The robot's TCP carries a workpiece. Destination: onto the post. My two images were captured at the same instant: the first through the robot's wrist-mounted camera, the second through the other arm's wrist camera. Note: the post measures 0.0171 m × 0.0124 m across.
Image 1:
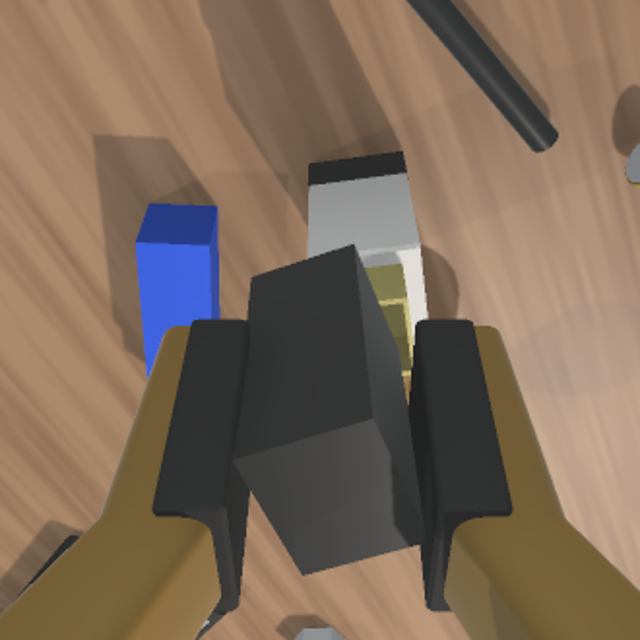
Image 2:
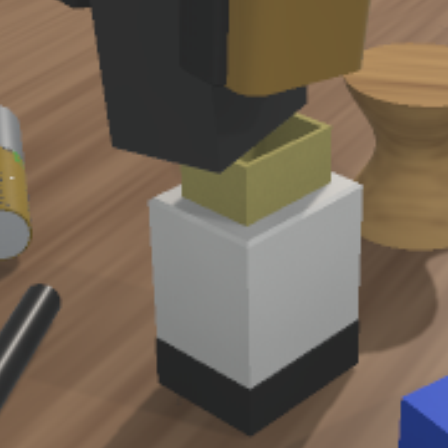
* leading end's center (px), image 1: (327, 312)
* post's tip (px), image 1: (375, 341)
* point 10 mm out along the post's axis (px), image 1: (379, 387)
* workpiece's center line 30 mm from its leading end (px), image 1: (334, 477)
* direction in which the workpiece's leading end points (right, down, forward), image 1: [-0.03, -0.46, 0.88]
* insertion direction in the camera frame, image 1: [-0.02, -0.52, 0.85]
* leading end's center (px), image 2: (212, 126)
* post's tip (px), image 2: (256, 132)
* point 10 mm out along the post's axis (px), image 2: (255, 63)
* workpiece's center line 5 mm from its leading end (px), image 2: (209, 89)
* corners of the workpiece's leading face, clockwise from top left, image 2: (112, 149), (205, 83), (308, 105), (220, 175)
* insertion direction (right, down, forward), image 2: [-0.03, 0.85, 0.53]
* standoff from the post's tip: 7.7 mm
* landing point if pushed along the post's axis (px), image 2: (214, 181)
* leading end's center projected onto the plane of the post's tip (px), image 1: (326, 280)
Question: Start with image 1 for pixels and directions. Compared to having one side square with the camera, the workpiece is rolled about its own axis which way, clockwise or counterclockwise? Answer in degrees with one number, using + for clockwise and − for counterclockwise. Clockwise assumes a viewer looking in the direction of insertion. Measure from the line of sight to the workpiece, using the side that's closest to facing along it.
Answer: -18.3
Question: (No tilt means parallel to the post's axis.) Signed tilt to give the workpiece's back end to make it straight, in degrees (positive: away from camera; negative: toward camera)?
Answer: +3.5°
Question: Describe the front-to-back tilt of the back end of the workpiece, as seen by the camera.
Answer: Leaning toward the camera
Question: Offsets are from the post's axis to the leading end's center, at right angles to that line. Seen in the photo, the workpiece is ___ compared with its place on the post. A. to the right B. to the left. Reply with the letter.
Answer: B
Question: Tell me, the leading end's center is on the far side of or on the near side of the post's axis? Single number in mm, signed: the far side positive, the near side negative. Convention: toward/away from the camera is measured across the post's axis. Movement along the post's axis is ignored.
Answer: -13.4
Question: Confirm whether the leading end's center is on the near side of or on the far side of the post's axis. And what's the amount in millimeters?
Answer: near side, 13.4 mm
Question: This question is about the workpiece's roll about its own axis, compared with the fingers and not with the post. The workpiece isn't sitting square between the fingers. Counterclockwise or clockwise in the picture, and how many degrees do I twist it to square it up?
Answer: Clockwise, 20.1°
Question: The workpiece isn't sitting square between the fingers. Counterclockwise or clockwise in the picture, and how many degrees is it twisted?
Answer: Counterclockwise, 20.1°
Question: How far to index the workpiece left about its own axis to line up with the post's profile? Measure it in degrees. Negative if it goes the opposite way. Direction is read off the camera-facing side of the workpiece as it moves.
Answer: -11.6
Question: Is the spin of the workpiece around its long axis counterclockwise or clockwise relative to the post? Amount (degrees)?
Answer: counterclockwise, 11.6°
